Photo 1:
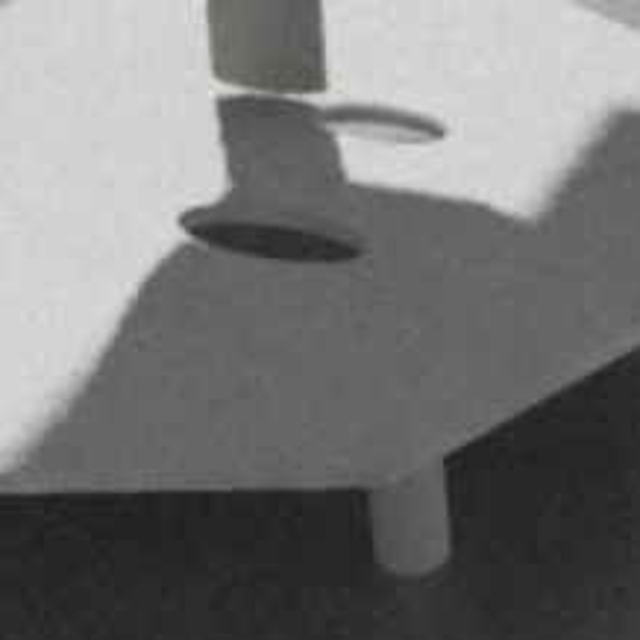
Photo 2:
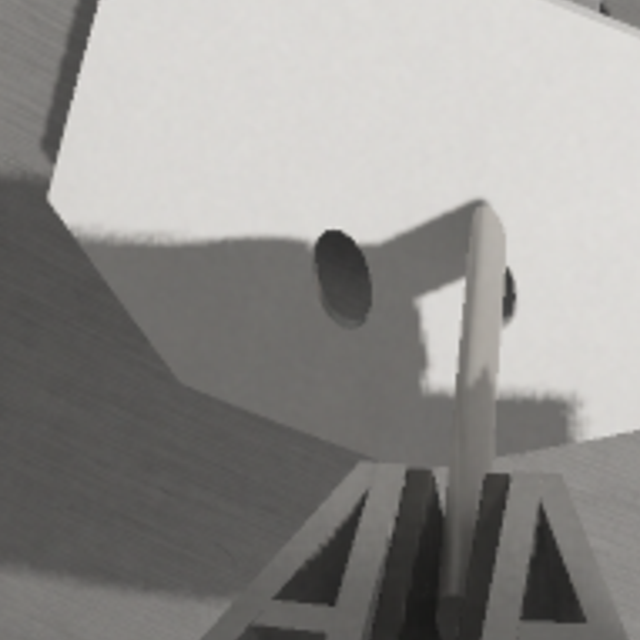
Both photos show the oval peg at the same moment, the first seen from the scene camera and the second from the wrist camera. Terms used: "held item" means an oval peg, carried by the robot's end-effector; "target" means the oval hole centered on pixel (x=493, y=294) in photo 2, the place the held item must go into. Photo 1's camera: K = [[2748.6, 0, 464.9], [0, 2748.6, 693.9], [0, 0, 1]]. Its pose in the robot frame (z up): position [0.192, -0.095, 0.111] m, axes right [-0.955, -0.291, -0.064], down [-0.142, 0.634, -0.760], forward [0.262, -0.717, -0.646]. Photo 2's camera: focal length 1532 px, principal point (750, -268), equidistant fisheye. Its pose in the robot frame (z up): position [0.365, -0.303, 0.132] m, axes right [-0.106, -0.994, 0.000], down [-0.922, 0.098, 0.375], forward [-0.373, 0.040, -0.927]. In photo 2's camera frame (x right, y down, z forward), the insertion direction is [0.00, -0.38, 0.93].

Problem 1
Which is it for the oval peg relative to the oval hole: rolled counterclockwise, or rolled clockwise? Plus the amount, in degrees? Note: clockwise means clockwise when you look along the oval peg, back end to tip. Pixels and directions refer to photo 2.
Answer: counterclockwise, 3°
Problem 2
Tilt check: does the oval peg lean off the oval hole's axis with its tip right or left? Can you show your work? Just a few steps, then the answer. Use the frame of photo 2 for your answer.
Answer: Tip at (488, 240)
30 mm back along its center line: (471, 462)
If it were straight, that would be at (442, 460)
The difference has a component of 28.2 px right
At about 11.67 px/mm, that's 28.2 / 11.67 = 2.4 mm
Its back end leans asin(2.4 / 30) = 5° that way, so its tip points left
So: left
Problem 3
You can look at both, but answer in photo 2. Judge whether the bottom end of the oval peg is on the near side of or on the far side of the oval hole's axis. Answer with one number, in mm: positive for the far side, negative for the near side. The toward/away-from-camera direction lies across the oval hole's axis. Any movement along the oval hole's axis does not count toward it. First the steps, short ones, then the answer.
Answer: Photo 2: tip at (488, 240), oval hole at (493, 294)
Photo 1: tip at (269, 81), oval hole at (380, 122)
Let g be the gap along the axis, d the offset away from photo 2's camera, and s the offset to the right in photo 2
s ≈ -1.6 mm
In photo 2 it looks -5.4 mm out along the axis: 0.7 g + 0.72 d = -5.4
In photo 1 it looks 3.7 mm out along the axis: 0.88 g - 0.31 d + 0.36 s = 3.7
Solving: g = 1.7 mm, d = -9.1 mm
So: -9.1
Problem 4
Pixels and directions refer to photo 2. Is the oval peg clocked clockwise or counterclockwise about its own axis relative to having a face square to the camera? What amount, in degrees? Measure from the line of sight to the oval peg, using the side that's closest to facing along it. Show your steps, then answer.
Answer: Across its tip, its midline runs from (471, 240) to (506, 240)
Square to the camera, that would run from (471, 238) to (506, 242)
So it's rolled about 9° counterclockwise
So: counterclockwise, 9°
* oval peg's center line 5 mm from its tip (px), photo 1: (264, 17)
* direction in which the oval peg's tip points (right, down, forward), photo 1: [0.03, 0.81, 0.59]
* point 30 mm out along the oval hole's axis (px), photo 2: (451, 510)
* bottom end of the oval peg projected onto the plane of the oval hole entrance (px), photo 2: (490, 230)
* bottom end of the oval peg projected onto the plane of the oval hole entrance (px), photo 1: (271, 101)
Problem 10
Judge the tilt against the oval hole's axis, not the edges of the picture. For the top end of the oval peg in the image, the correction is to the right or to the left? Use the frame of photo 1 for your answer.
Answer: left
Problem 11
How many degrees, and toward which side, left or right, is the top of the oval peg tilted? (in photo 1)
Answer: 2 degrees, right
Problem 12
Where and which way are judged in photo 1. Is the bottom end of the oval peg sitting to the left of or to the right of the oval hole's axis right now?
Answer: left
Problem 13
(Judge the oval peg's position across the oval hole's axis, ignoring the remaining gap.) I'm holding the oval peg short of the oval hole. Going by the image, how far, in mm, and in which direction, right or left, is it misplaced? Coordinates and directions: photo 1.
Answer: 7.8 mm, left
